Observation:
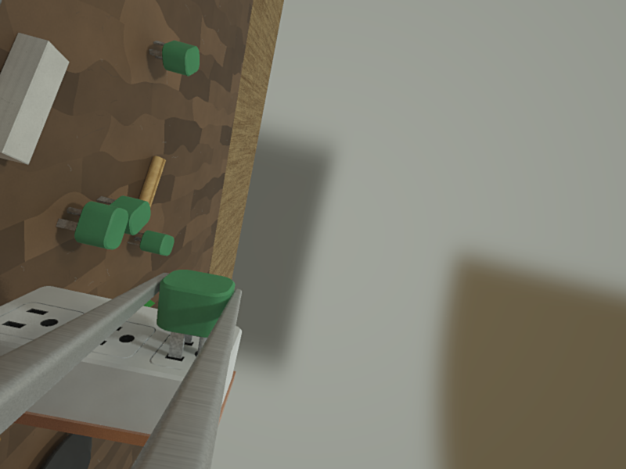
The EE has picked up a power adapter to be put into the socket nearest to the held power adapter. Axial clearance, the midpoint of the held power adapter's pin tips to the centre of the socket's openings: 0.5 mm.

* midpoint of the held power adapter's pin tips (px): [190, 351]
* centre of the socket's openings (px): [190, 351]
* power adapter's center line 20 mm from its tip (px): [195, 316]
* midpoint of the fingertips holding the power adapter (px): [202, 285]
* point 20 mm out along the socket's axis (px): [196, 317]
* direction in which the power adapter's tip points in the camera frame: [-0.20, 0.95, 0.23]
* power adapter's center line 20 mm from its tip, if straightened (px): [197, 316]
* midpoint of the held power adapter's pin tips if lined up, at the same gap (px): [190, 350]
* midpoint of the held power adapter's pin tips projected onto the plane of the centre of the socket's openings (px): [190, 351]
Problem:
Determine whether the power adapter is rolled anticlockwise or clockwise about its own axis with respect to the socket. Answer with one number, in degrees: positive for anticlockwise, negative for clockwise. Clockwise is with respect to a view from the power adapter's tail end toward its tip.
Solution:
0
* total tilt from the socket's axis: 2°
